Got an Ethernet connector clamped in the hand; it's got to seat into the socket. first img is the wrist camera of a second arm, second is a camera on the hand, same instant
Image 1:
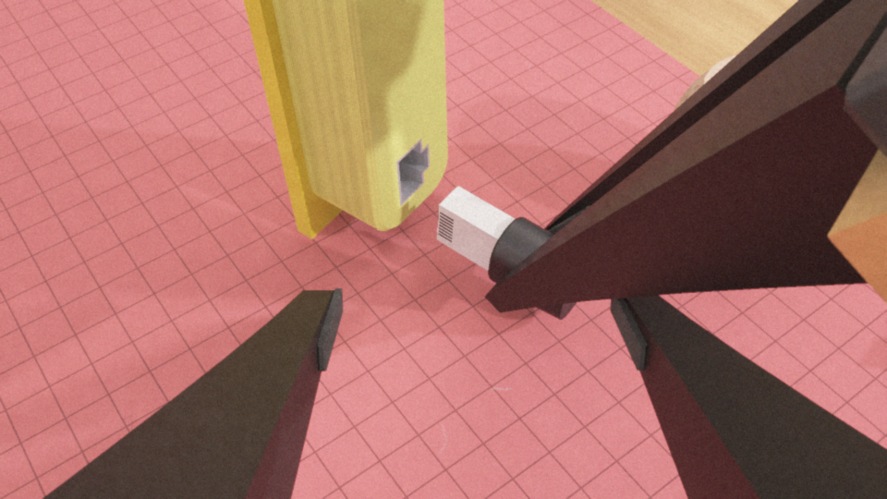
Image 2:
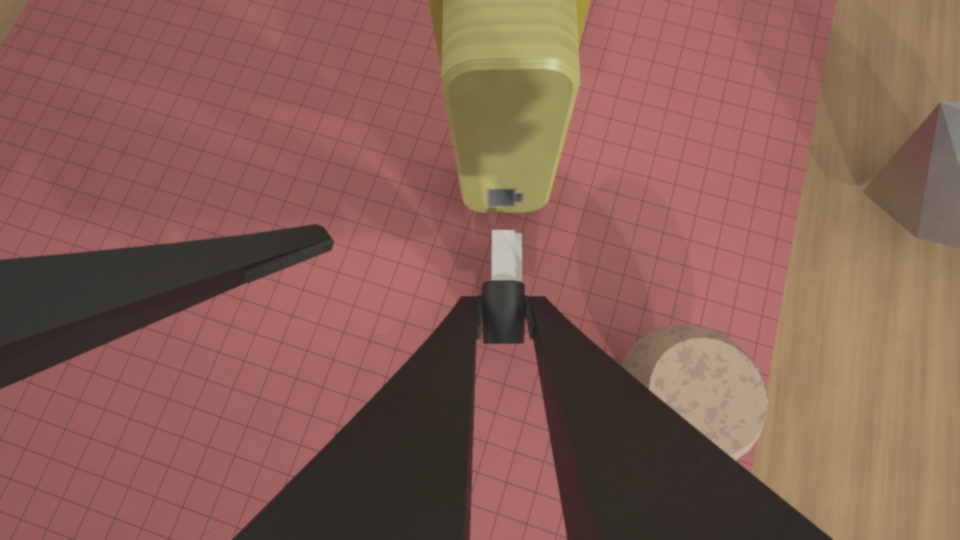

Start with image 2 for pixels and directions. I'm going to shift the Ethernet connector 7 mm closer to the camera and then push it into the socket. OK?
No. Swing the Ethernet connector's rear end 4° closer to the camera, pivoting on its tip. Then make that move, and push it straight in.
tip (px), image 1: x=446, y=212
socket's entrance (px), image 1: x=410, y=172
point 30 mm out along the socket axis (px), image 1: x=531, y=235
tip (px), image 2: x=502, y=234
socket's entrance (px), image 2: x=501, y=197
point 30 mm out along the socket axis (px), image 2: x=502, y=299
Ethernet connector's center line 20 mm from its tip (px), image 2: x=503, y=300
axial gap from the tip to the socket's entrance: 9 mm
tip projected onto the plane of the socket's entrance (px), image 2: x=502, y=207
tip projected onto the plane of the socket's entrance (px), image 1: x=413, y=195
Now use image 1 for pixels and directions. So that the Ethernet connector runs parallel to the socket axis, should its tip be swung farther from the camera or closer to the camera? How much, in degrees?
3° farther
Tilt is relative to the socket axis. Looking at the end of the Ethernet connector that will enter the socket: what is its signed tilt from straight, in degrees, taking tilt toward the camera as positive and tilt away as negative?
3°
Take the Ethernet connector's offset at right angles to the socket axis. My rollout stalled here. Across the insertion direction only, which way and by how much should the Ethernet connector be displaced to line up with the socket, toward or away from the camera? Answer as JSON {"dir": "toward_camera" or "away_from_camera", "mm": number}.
{"dir": "toward_camera", "mm": 6}
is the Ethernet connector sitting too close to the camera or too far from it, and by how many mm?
too far from the camera, 6 mm
